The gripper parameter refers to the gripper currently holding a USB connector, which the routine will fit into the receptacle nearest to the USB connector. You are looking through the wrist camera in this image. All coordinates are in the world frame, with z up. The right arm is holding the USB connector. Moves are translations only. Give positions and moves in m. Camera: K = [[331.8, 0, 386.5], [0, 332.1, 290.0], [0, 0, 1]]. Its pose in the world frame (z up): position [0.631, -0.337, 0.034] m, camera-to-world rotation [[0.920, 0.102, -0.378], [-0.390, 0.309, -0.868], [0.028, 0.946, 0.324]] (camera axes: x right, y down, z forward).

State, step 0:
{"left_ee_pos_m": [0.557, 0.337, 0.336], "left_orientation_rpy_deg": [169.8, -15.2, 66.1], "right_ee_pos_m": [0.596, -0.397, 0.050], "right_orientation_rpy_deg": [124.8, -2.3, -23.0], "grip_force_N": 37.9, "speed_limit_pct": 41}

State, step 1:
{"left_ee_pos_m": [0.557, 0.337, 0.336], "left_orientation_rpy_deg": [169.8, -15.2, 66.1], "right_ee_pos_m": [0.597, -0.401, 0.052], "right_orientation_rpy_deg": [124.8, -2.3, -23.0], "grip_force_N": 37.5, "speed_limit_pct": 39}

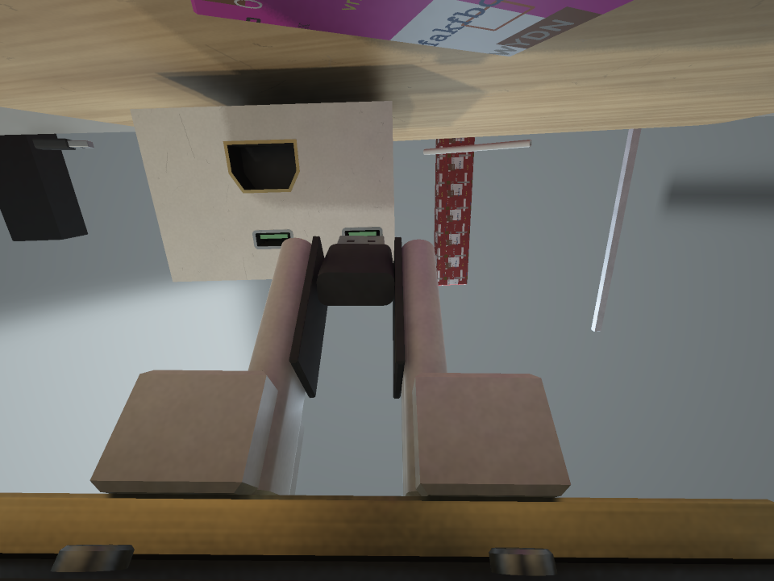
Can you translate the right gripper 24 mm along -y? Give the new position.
[0.597, -0.425, 0.052]
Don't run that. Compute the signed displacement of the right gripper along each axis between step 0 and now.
[0.001, -0.004, 0.002]
